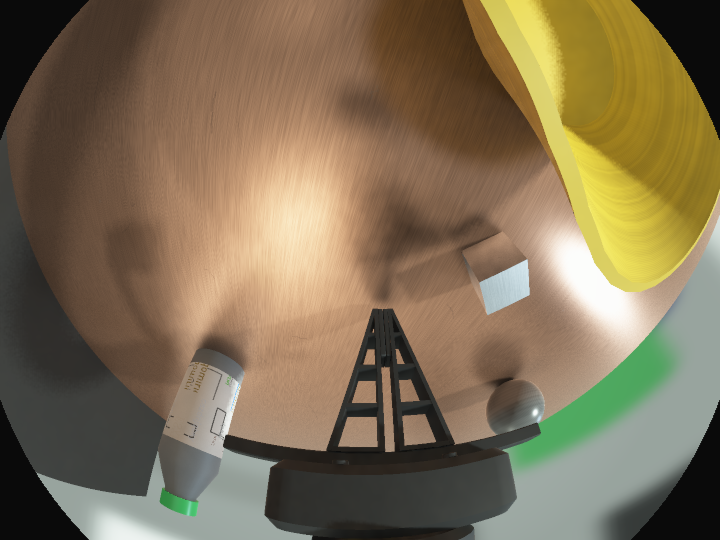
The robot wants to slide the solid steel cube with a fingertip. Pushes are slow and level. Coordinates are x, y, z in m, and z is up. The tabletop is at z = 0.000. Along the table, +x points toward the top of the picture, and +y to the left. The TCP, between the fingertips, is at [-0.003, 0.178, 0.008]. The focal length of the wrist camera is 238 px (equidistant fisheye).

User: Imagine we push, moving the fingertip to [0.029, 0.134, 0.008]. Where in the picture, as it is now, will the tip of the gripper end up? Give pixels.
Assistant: [475, 267]

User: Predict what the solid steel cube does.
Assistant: It slides, and turns clockwise by about 30° (seen from above).

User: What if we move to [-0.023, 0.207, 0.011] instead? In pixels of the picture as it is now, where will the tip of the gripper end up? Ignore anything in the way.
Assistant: [330, 341]

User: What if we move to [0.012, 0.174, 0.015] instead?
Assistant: [392, 305]

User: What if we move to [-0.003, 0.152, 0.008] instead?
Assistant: [427, 314]
